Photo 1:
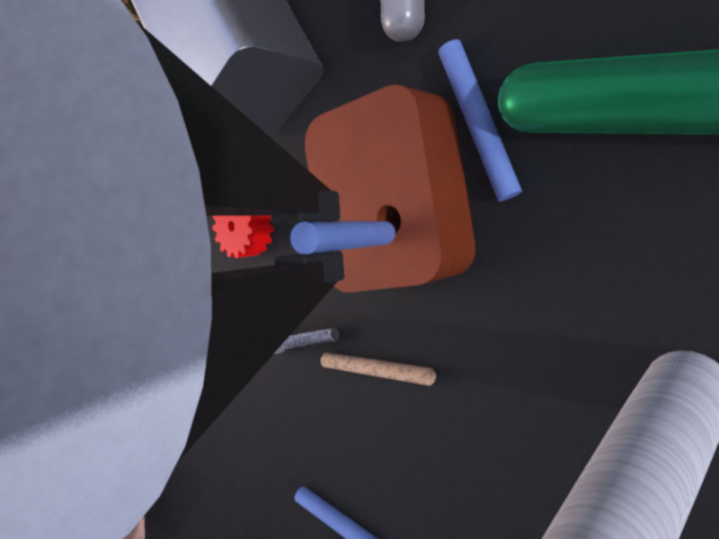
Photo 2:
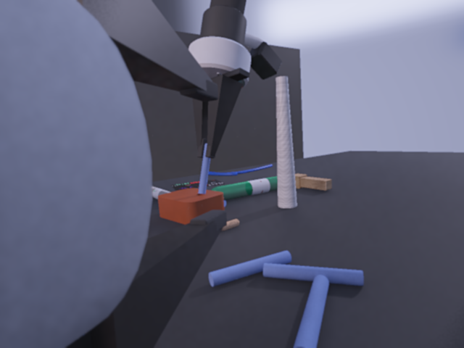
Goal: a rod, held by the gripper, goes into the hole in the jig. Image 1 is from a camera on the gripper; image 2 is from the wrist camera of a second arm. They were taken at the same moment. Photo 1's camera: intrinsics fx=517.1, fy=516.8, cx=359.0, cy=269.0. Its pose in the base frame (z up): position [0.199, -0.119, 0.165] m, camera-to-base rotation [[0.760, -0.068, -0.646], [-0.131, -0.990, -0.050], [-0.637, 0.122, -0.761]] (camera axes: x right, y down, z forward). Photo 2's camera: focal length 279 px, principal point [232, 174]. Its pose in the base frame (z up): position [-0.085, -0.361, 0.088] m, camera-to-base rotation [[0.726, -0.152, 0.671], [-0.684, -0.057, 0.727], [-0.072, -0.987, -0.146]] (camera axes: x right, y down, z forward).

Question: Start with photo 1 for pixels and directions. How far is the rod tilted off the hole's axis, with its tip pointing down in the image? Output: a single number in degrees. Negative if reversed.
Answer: +1
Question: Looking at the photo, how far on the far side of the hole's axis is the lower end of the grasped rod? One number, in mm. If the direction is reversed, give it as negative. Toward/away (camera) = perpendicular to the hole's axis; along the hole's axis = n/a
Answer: +1.2
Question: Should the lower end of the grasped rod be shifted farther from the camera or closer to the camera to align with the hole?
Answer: Closer
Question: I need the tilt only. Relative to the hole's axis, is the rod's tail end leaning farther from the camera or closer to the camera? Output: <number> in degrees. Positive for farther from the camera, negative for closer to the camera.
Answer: -17
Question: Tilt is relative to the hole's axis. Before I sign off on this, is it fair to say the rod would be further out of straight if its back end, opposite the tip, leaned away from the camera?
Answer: No
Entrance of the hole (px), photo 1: [388, 220]
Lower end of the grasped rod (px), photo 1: [384, 232]
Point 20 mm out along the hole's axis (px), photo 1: [349, 223]
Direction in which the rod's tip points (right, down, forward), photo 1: [0.40, -0.09, 0.91]
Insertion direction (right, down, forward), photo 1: [0.64, -0.12, 0.76]
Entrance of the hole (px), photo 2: [200, 194]
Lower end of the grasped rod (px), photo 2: [201, 193]
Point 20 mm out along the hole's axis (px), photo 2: [199, 176]
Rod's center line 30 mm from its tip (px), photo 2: [205, 166]
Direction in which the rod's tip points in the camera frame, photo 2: [-0.13, 0.99, -0.06]
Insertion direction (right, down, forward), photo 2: [0.07, 0.99, 0.15]
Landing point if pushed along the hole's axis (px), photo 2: [202, 194]
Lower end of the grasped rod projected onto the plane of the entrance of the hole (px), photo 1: [386, 232]
